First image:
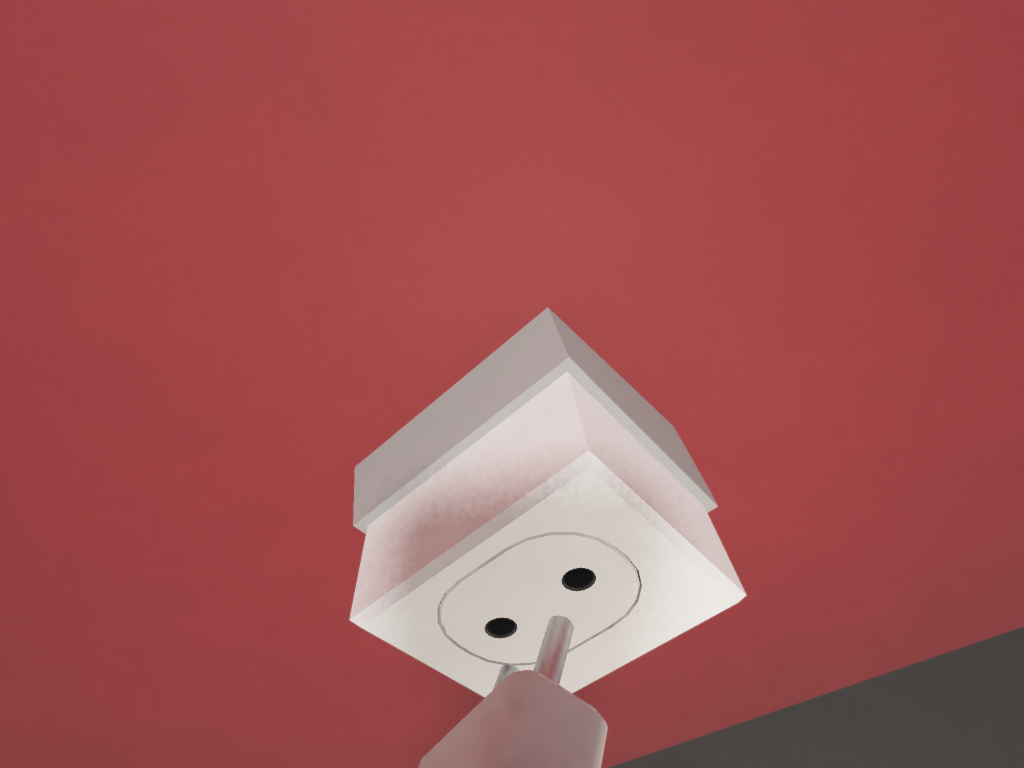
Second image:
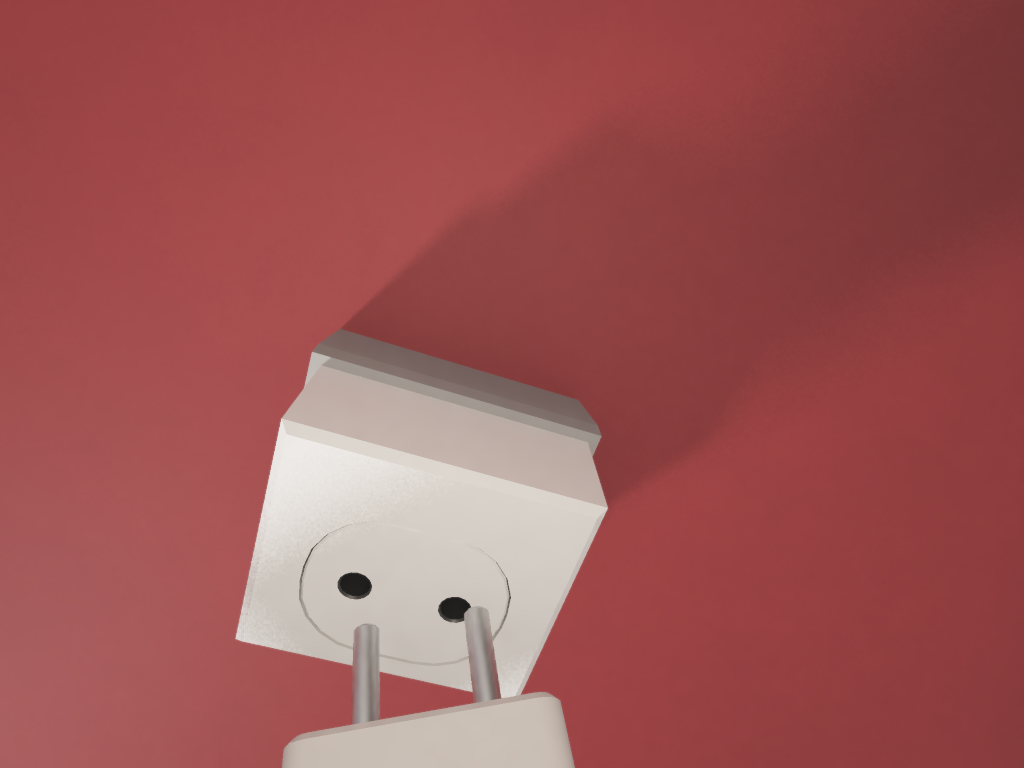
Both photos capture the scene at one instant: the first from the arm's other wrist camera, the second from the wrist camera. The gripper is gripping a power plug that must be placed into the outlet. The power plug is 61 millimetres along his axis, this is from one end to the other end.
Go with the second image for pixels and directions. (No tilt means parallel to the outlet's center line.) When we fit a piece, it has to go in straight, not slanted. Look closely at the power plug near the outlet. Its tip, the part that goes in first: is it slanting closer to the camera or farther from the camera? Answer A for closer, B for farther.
A
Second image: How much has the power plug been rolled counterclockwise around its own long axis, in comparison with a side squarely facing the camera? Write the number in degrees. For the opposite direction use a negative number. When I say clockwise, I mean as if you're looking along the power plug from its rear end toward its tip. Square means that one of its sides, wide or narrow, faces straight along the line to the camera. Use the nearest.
4
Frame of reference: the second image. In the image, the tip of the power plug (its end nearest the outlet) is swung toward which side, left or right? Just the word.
left
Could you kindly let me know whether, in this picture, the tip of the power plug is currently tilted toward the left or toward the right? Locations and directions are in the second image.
The tip is tilted toward the left.
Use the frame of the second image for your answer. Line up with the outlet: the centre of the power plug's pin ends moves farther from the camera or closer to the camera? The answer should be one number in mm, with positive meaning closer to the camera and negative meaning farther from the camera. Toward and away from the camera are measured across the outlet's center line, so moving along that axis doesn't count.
-1.6
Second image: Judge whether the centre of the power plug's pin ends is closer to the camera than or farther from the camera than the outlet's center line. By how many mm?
Closer, 1.6 mm
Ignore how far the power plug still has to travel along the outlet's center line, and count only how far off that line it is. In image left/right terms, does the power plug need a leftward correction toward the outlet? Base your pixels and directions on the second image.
Yes
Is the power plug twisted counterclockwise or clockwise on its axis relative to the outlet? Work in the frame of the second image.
Counterclockwise
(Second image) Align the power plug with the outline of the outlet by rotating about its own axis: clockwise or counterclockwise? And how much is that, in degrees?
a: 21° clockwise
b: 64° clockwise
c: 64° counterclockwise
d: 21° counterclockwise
a
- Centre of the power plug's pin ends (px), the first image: [535, 647]
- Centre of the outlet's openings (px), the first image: [538, 604]
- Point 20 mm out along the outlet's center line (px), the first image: [551, 712]
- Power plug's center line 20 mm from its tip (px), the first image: [500, 757]
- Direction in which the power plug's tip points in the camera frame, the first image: [0.31, -0.47, 0.83]
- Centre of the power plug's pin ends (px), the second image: [421, 619]
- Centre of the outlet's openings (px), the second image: [405, 598]
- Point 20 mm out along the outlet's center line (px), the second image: [387, 691]
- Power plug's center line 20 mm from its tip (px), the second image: [429, 747]
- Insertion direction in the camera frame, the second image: [-0.02, -0.38, 0.92]
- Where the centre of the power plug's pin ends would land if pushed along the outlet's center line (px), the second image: [425, 593]
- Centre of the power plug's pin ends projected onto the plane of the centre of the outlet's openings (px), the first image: [532, 617]
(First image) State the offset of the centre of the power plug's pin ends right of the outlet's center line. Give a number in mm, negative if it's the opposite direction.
-1.4
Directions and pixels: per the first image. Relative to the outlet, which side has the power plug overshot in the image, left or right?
Left
